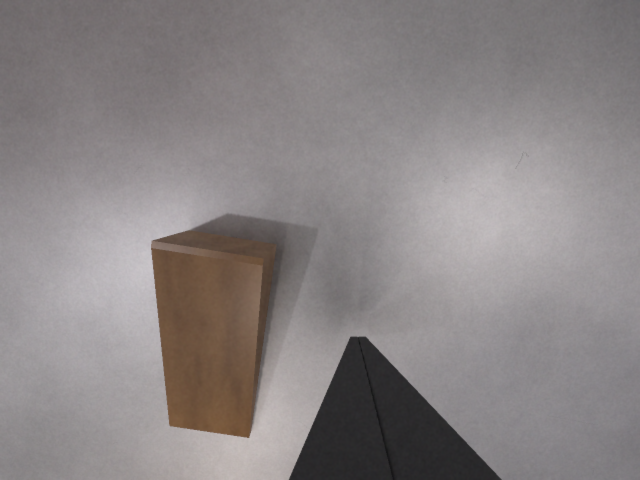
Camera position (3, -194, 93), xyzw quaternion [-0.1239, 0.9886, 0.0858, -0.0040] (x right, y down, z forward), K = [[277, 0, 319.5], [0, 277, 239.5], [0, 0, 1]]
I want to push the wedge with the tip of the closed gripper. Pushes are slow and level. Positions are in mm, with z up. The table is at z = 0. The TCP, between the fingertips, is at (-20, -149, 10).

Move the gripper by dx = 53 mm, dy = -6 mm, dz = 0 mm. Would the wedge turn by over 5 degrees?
Yes
